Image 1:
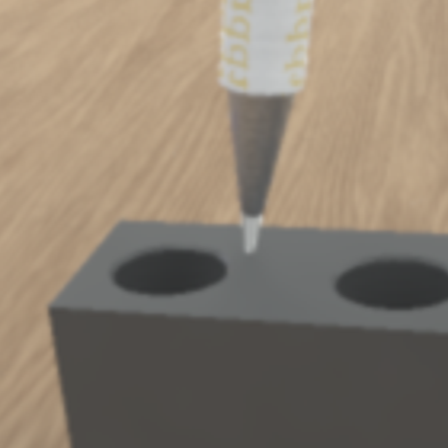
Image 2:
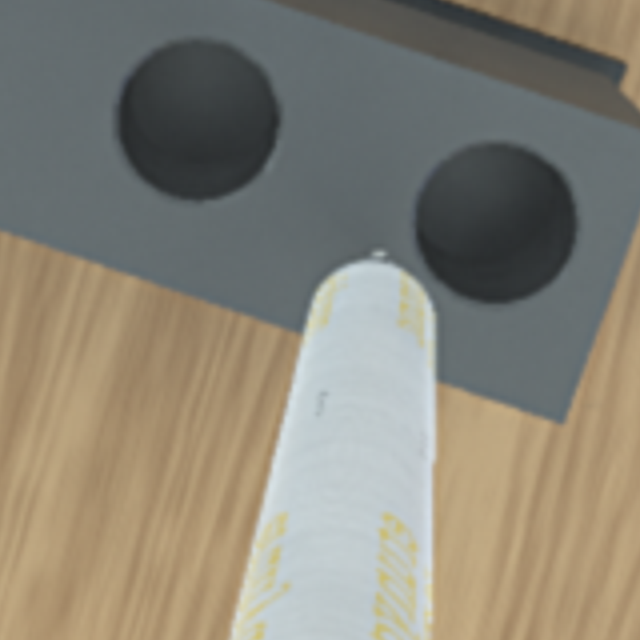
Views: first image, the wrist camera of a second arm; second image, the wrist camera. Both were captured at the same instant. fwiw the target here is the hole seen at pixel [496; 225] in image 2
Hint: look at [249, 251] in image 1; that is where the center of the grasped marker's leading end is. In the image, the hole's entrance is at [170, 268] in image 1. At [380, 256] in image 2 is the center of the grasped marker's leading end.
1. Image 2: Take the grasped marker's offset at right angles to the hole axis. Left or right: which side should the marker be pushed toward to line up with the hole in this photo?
right

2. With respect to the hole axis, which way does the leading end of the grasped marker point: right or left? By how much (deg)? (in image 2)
right, 5°

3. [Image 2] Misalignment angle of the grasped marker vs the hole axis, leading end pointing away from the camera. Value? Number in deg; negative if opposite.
3
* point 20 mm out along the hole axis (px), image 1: [160, 151]
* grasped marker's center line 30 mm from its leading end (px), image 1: [262, 70]
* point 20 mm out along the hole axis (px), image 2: [518, 272]
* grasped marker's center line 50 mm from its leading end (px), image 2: [363, 389]
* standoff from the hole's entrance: 0 mm
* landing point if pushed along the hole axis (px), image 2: [380, 256]
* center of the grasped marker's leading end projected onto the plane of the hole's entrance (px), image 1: [249, 252]

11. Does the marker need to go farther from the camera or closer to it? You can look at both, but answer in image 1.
Closer to the camera, by 5 mm.

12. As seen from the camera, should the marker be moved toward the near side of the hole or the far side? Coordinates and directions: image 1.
near
